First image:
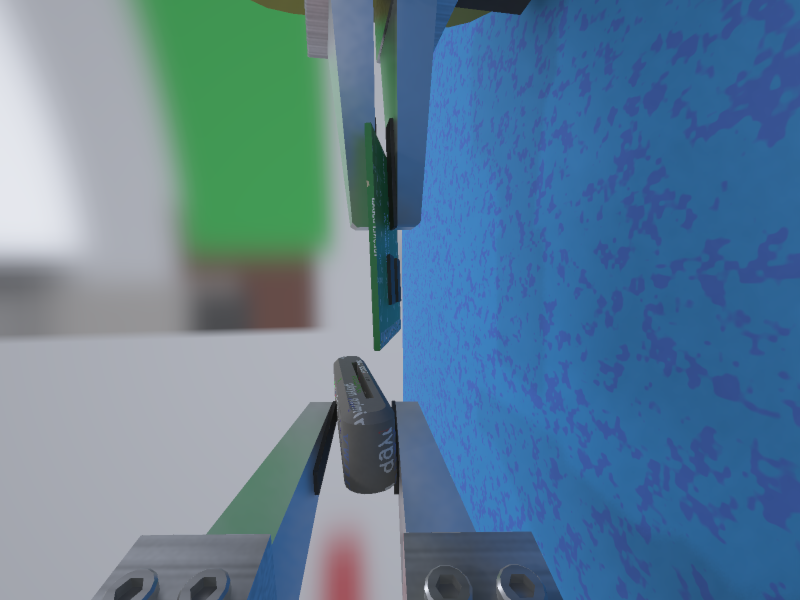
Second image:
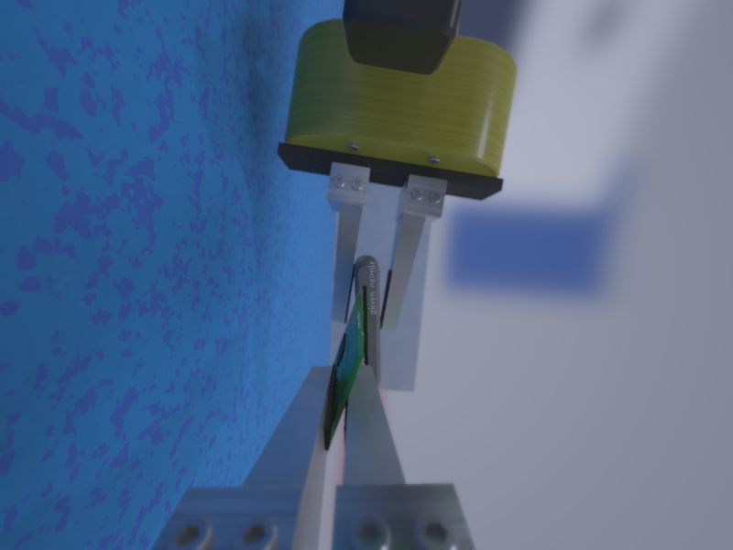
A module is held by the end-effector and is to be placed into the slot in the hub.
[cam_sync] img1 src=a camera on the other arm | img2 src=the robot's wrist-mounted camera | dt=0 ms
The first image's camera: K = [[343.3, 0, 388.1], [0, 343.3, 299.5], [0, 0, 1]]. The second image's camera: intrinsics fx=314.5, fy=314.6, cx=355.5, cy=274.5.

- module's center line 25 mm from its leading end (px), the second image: [342, 366]
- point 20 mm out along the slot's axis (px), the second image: [366, 347]
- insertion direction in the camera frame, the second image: [0.01, -0.24, 0.97]
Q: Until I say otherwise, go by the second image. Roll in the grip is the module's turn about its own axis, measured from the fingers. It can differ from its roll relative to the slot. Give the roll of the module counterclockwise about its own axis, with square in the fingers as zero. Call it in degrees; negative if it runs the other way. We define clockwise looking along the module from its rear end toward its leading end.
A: -20
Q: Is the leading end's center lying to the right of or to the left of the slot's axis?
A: left
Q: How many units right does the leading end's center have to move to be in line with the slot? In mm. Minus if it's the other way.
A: 9.1
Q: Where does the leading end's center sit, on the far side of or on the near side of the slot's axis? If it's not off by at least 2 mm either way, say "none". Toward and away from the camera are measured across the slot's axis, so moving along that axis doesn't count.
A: none
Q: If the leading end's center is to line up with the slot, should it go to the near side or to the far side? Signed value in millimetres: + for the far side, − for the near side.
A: 0.5
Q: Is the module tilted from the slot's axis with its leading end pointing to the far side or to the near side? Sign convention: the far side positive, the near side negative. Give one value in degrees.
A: 0
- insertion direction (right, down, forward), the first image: [0.04, 1.00, 0.04]
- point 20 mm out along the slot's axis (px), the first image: [357, 307]
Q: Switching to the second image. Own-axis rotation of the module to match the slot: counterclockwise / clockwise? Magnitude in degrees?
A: 20° counterclockwise
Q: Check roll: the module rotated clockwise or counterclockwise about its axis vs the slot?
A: clockwise
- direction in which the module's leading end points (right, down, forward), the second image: [0.01, -0.24, 0.97]
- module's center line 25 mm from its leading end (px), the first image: [386, 251]
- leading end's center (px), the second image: [344, 335]
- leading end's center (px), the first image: [390, 338]
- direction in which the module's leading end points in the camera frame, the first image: [0.04, 1.00, 0.04]
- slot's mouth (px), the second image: [365, 327]
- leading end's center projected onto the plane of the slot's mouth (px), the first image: [391, 374]
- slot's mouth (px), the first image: [360, 376]
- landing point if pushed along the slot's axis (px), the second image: [345, 325]
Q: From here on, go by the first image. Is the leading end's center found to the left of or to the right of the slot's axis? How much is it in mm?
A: 9.1 mm right
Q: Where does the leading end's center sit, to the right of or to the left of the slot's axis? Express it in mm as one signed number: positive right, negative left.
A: 9.1
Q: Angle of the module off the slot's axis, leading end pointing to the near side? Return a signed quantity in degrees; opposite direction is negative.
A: 0
